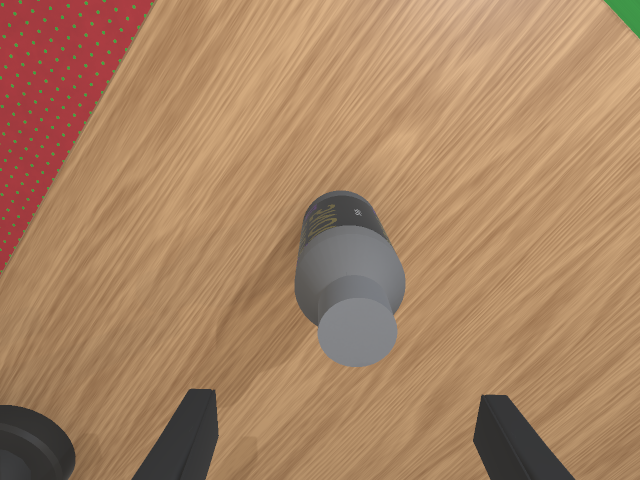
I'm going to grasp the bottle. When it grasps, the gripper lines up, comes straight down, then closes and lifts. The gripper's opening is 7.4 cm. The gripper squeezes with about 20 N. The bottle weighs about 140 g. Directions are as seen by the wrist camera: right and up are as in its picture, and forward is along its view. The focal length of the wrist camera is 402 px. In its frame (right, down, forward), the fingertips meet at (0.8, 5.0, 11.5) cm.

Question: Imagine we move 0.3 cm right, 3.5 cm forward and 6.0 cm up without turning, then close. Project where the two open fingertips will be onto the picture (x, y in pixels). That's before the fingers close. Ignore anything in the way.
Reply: (250, 210) and (448, 215)

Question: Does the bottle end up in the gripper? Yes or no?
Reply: No
